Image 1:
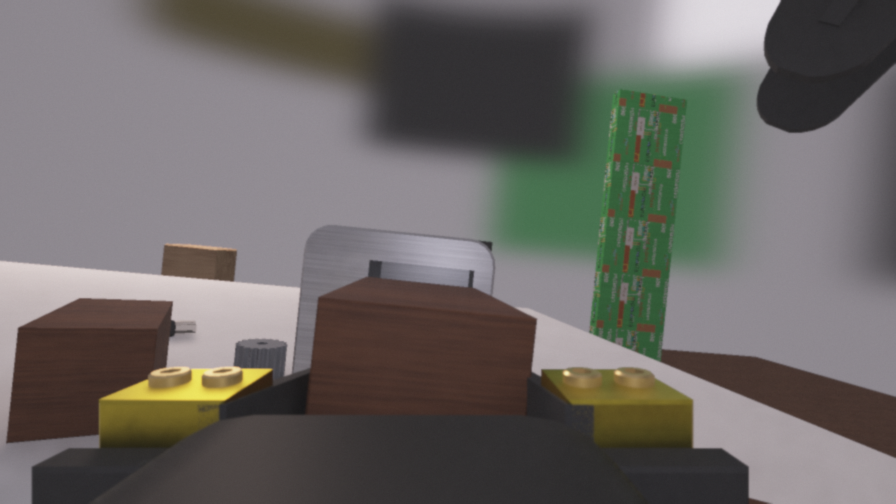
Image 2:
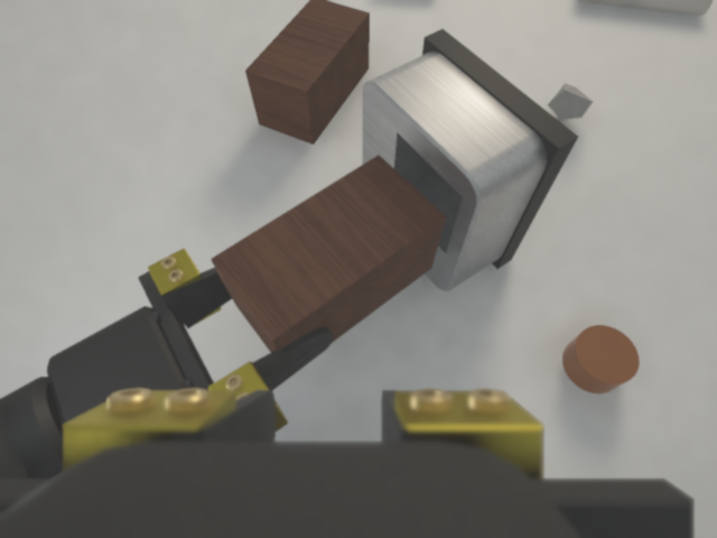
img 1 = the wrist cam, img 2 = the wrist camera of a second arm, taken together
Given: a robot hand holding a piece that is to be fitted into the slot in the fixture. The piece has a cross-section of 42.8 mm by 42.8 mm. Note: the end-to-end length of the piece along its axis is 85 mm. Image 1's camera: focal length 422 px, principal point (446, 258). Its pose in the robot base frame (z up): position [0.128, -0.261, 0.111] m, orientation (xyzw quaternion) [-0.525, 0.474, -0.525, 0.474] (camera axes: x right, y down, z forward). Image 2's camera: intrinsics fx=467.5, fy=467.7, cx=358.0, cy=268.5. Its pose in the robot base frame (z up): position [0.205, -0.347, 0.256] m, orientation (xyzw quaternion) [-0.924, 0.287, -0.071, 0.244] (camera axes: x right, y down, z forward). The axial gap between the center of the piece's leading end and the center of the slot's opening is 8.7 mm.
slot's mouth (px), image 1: (416, 317)
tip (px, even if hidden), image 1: (415, 336)
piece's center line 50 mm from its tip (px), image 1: (416, 370)
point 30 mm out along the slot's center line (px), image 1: (410, 329)
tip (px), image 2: (407, 213)
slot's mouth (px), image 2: (422, 195)
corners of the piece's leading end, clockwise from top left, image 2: (379, 155), (446, 215), (432, 266), (376, 211)
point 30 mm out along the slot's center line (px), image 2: (368, 226)
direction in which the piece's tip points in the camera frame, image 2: [0.78, -0.55, 0.30]
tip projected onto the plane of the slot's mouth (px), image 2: (422, 205)
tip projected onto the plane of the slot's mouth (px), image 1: (416, 332)

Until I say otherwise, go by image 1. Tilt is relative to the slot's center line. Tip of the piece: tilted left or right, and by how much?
Left by 5°

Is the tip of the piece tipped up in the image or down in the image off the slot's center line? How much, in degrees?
0°

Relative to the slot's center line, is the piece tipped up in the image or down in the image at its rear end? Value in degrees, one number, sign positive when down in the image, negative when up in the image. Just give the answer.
0

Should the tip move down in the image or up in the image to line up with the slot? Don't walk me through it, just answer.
up

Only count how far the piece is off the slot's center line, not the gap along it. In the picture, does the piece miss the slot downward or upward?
It misses downward in the picture.

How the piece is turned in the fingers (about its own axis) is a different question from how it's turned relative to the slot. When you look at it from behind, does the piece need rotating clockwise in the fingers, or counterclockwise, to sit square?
counterclockwise
